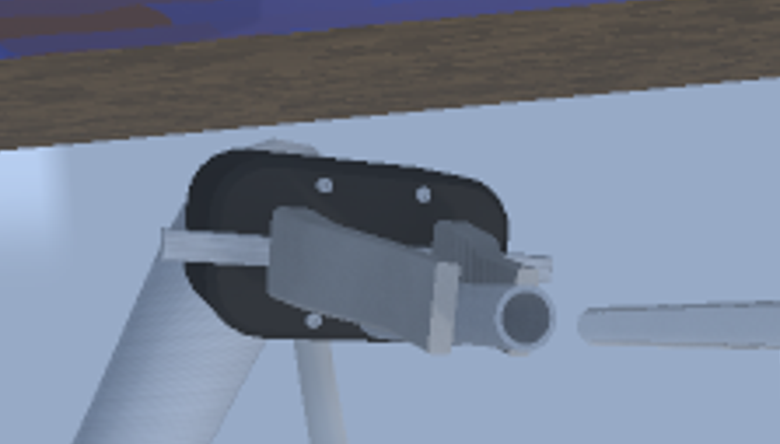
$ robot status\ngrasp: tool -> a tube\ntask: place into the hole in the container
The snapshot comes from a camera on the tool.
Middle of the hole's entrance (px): (526, 317)
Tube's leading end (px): (594, 326)
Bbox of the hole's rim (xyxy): [502, 291, 549, 344]
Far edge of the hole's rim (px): (550, 319)
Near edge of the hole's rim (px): (502, 316)
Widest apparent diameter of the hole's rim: 53 px
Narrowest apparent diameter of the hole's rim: 48 px
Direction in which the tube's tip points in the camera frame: [-0.47, -0.01, 0.88]
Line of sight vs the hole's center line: 25°
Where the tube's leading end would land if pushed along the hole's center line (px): (497, 319)
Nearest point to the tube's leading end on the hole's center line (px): (627, 323)
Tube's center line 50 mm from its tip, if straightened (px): (746, 336)
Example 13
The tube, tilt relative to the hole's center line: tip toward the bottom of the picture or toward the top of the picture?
Down
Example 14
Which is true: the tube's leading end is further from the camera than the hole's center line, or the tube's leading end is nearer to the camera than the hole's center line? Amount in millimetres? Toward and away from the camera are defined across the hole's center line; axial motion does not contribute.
Nearer, 8 mm
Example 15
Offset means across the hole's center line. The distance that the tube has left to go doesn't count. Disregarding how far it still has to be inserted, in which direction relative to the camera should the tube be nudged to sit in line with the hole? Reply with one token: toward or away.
away
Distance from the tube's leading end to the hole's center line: 8 mm
